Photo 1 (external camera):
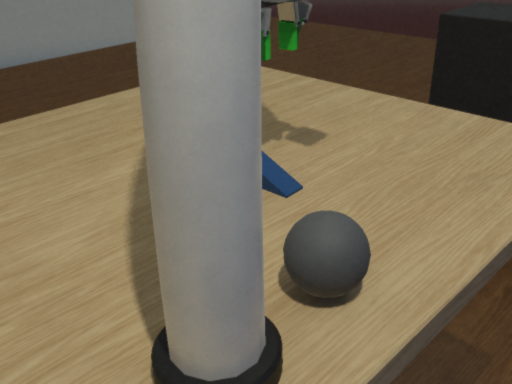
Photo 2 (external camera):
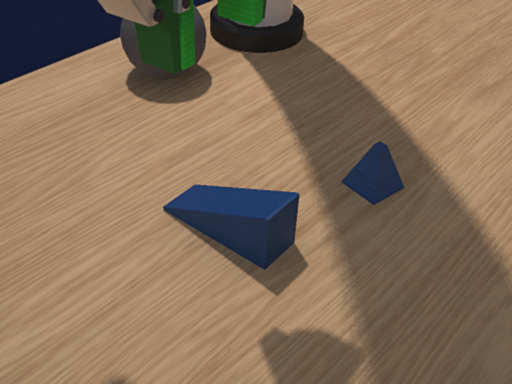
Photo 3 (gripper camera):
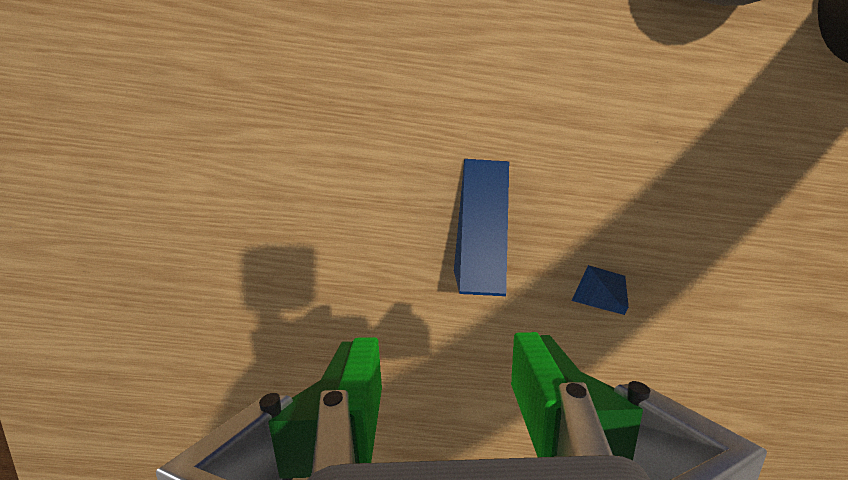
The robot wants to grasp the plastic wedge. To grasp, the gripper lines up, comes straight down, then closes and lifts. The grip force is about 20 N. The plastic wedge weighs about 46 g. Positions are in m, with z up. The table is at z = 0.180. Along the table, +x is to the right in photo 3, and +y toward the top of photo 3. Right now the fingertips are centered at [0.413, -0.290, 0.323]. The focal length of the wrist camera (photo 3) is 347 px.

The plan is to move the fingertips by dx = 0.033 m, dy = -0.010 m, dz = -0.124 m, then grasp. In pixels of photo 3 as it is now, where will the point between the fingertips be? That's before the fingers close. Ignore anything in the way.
[481, 257]

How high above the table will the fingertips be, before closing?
0.019 m

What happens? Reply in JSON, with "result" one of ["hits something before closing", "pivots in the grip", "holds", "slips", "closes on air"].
{"result": "holds"}

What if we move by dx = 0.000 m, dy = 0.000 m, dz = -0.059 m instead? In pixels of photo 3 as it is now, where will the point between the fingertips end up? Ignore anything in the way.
[437, 285]

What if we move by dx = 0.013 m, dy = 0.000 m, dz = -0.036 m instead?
[469, 308]

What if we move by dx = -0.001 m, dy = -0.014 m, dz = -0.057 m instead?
[435, 312]

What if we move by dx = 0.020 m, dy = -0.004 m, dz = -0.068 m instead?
[474, 284]
